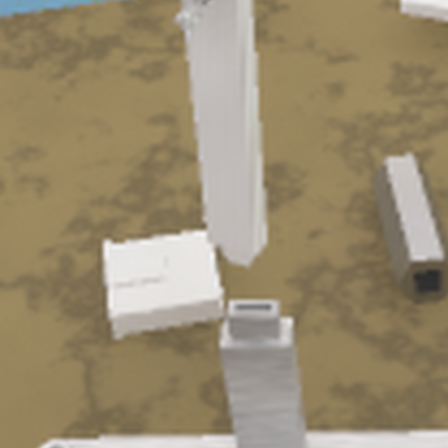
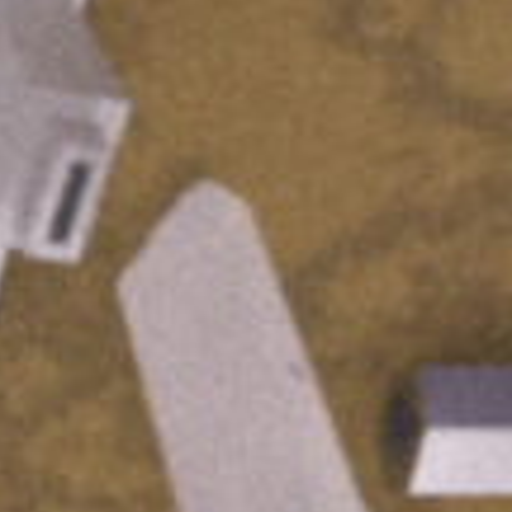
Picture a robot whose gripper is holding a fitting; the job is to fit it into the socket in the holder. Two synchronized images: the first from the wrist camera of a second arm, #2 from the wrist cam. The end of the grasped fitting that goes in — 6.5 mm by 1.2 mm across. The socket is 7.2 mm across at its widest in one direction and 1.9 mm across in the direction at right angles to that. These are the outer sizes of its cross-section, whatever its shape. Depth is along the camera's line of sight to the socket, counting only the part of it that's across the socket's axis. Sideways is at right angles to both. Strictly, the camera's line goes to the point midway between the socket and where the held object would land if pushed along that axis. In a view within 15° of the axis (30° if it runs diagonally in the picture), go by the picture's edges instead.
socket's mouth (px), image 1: (252, 307)
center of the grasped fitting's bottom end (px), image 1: (239, 262)
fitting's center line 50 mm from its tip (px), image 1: (219, 26)
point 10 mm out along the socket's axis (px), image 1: (246, 266)
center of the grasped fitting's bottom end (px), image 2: (171, 216)
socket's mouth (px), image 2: (69, 203)
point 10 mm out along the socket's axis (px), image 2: (92, 255)
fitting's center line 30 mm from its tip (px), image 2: (235, 412)
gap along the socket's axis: 5.6 mm
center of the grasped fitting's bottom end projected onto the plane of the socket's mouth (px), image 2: (157, 188)
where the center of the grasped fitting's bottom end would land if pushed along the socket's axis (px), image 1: (242, 285)
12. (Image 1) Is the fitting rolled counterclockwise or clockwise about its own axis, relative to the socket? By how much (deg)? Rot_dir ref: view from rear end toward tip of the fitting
clockwise, 20°
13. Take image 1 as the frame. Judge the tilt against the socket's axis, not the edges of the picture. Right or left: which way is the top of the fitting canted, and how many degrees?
Right, 3 degrees
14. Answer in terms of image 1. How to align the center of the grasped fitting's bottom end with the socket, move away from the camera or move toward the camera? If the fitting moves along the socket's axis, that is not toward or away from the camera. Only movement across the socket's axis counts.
toward
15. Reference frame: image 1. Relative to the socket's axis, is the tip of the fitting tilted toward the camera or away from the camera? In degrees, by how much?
away, 3°
